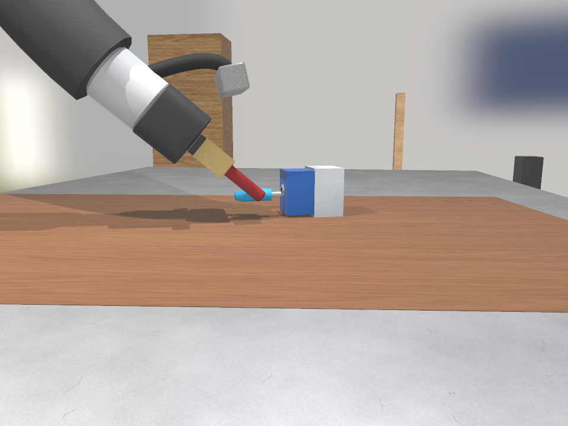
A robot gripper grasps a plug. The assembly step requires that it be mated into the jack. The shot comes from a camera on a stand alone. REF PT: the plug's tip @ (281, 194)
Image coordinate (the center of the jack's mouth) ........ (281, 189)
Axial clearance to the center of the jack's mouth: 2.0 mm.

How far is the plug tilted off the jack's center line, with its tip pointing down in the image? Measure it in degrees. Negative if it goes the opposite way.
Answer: -1
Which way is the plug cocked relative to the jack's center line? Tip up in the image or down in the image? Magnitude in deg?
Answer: Up, 1 deg
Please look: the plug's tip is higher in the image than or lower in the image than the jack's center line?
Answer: Lower
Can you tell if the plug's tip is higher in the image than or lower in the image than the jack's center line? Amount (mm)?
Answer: Lower, 4.2 mm
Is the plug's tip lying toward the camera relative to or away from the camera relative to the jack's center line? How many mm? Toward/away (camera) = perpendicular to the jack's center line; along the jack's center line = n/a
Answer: Can't tell exactly from this view: somewhere between 16.0 mm toward and 5.0 mm away. A closer look or another angle would help.
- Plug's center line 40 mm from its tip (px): (242, 195)
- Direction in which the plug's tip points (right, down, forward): [0.98, -0.05, 0.18]
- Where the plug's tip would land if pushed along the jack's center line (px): (283, 193)
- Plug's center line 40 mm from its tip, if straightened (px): (242, 195)
